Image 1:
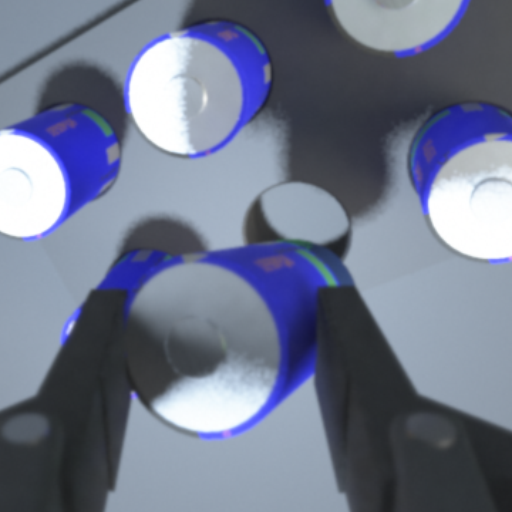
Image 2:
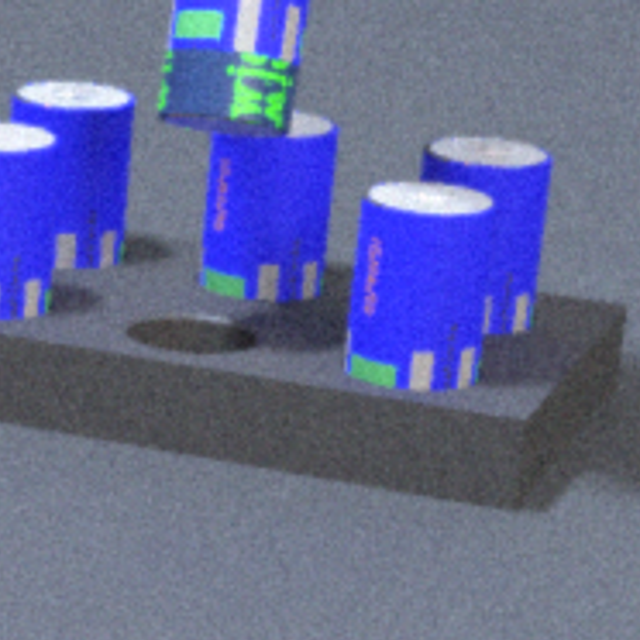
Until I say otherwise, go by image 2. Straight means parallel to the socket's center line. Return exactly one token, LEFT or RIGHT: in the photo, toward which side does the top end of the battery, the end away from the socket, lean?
RIGHT

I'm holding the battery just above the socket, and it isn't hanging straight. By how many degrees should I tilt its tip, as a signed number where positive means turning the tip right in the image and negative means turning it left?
3°

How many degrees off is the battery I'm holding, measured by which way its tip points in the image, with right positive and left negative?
-3°

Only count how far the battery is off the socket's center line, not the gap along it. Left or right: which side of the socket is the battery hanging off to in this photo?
right

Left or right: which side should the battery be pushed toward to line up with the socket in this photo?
left

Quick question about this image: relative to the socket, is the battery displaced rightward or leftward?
It's displaced rightward.

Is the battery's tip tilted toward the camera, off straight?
Yes.

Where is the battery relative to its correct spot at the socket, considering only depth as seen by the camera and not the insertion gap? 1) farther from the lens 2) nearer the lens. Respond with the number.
2

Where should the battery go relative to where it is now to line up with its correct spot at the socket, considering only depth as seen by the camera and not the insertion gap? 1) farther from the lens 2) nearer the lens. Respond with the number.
1

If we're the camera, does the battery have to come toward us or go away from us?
away from us
